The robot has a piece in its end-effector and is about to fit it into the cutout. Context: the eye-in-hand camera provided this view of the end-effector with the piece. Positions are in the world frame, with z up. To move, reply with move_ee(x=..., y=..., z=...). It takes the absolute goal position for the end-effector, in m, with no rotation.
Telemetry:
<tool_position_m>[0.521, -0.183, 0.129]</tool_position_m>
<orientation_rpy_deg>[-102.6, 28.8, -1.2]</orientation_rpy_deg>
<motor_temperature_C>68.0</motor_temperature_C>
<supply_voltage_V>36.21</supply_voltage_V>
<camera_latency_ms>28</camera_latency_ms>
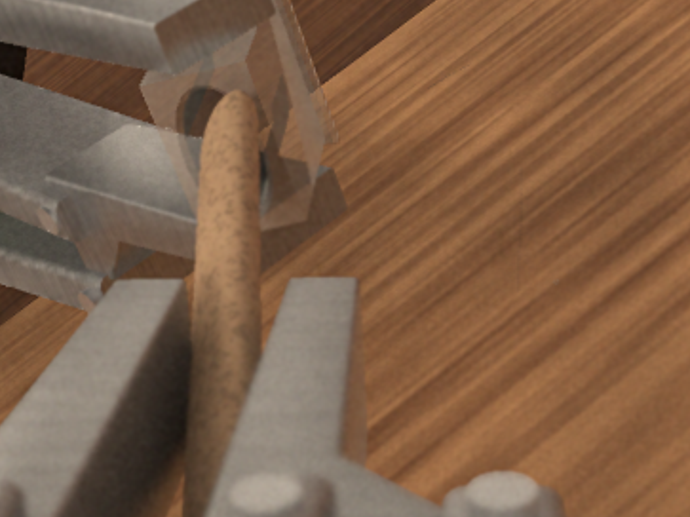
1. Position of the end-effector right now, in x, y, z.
[0.521, -0.183, 0.129]
